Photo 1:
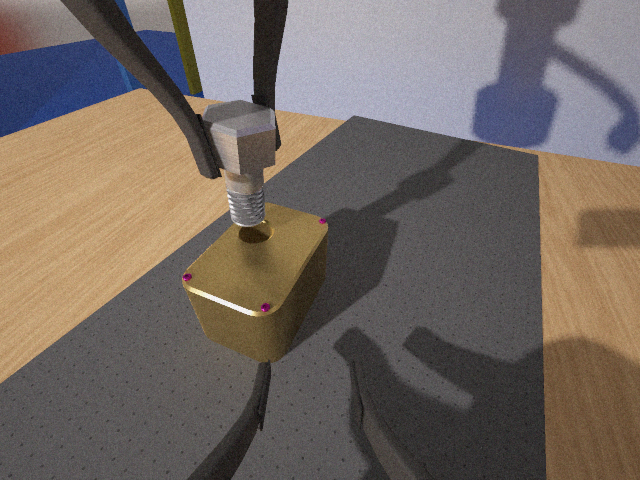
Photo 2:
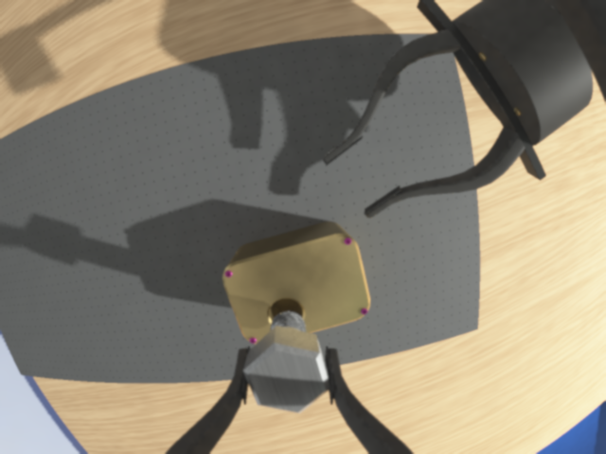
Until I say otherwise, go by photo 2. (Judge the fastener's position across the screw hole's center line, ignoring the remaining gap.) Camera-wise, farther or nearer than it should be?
Farther

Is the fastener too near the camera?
No

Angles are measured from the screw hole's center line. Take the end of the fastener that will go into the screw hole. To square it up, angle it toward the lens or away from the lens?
Toward the lens

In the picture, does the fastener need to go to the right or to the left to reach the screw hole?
It needs to go to the left.

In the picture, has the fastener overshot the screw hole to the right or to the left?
It has overshot to the right.
